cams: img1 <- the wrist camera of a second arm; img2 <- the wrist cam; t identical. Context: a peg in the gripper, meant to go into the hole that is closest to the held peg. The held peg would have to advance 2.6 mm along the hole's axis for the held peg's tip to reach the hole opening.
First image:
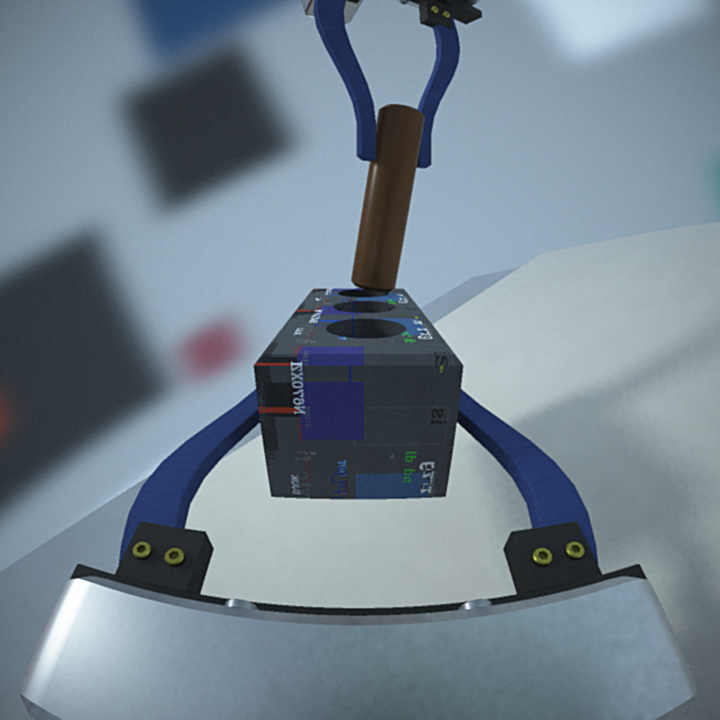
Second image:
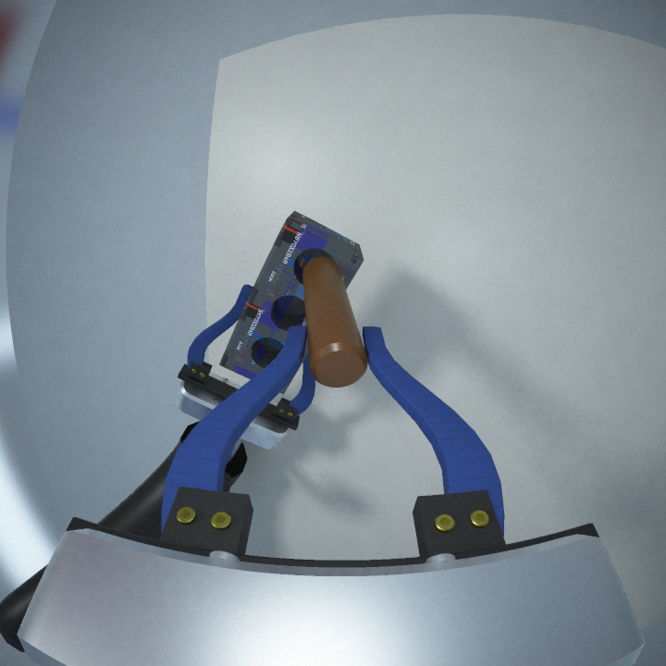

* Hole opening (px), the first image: (363, 293)
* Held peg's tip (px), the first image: (372, 287)
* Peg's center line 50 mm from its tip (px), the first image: (389, 184)
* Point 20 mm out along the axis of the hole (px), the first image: (363, 251)
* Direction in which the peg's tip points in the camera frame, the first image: [-0.15, 0.92, 0.37]
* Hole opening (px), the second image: (314, 268)
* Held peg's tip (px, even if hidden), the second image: (321, 272)
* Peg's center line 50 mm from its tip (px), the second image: (329, 317)
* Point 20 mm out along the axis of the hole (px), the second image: (312, 279)
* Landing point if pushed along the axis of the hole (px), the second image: (321, 271)
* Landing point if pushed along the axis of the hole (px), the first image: (372, 292)
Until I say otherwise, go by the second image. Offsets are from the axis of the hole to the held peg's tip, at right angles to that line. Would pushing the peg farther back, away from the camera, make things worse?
Yes
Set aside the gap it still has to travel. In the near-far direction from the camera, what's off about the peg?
It's too far from the camera.
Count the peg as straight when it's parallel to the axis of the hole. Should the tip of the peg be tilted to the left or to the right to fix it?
The tip should be tilted to the right.
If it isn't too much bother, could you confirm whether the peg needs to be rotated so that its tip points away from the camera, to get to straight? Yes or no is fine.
Yes
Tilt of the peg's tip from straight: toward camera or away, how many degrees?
Toward, 5°
